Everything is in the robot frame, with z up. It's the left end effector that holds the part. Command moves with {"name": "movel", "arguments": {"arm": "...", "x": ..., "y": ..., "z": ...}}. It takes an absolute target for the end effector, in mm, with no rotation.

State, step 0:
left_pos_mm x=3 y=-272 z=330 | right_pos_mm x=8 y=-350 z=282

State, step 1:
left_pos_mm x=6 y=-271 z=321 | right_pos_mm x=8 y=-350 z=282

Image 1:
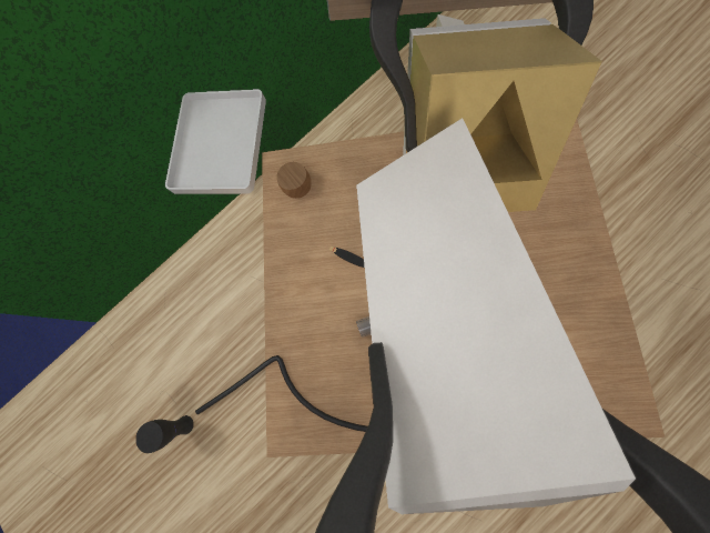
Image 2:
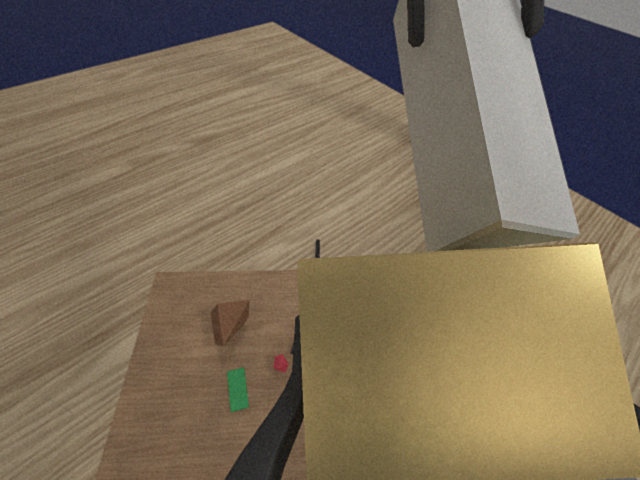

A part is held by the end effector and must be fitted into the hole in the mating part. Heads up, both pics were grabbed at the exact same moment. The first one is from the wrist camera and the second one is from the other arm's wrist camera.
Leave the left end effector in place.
{"name": "movel", "arguments": {"arm": "left", "x": 6, "y": -271, "z": 321}}
